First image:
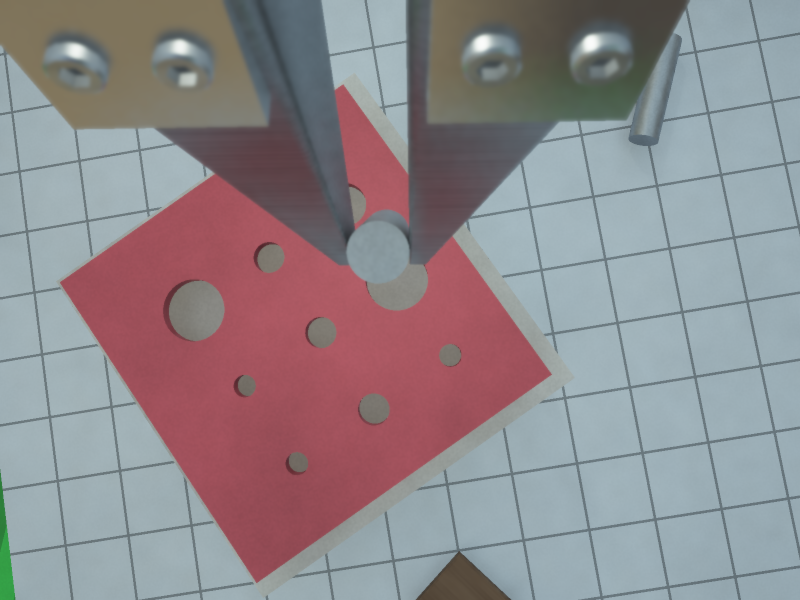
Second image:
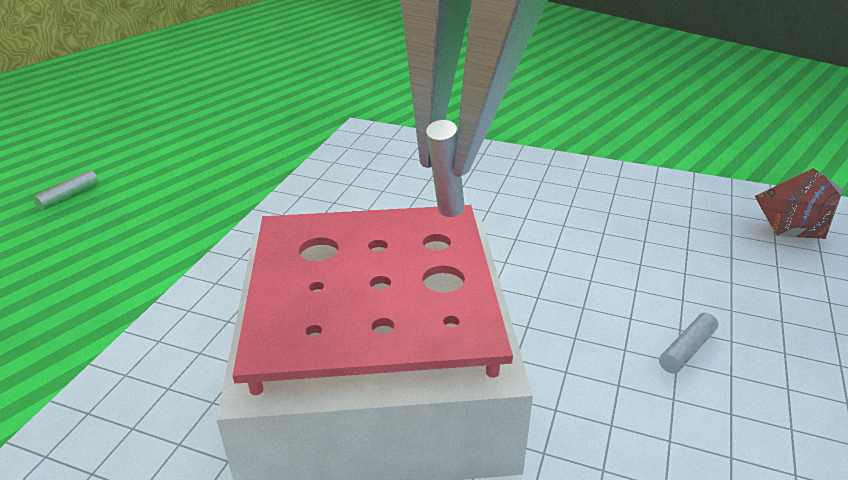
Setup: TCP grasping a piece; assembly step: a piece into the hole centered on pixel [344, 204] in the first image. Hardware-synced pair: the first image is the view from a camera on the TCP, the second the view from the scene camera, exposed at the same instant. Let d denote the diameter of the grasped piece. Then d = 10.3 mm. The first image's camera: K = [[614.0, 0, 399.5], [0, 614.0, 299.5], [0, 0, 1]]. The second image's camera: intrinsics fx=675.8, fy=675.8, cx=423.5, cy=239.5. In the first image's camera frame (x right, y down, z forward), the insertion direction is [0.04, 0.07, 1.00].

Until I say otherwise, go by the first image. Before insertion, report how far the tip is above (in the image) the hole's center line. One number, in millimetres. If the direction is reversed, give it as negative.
-13
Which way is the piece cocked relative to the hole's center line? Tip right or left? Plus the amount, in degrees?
left, 1°
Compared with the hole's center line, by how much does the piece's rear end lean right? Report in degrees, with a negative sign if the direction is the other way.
1
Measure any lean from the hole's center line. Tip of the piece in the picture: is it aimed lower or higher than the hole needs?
higher
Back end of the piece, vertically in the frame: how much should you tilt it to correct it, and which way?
15°, up
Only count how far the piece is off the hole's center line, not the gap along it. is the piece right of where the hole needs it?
yes
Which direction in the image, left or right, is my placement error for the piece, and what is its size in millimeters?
Right, 13 mm
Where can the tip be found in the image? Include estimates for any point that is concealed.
(386, 232)
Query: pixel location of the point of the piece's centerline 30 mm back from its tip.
(380, 246)
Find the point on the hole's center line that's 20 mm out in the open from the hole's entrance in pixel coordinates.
(333, 186)
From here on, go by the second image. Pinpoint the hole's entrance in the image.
(436, 242)
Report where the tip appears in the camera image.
(451, 207)
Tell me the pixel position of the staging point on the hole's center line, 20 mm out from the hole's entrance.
(436, 202)
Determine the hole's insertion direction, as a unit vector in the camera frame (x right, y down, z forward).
[0.01, 0.81, 0.58]
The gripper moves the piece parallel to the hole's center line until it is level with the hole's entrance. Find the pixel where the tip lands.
(450, 267)
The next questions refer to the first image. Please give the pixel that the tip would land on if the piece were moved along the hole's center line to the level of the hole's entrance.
(392, 251)
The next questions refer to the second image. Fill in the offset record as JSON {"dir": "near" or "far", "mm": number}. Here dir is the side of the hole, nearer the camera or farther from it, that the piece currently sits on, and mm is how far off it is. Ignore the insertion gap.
{"dir": "near", "mm": 18}
